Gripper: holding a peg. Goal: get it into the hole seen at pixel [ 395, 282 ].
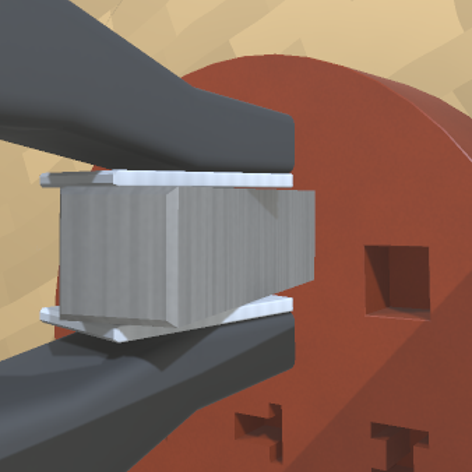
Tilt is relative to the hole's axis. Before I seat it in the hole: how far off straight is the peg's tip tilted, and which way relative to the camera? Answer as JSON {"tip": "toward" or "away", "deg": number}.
{"tip": "away", "deg": 13.7}
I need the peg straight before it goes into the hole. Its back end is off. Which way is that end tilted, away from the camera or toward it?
Toward the camera.
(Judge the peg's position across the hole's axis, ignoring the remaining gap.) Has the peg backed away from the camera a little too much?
No
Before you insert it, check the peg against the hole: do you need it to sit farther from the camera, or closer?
Farther
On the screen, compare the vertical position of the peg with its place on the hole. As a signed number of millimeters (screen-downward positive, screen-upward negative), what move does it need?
+13.0 mm
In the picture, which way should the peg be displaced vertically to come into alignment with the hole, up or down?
Down
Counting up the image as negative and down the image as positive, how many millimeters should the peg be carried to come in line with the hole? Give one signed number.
+13.0 mm
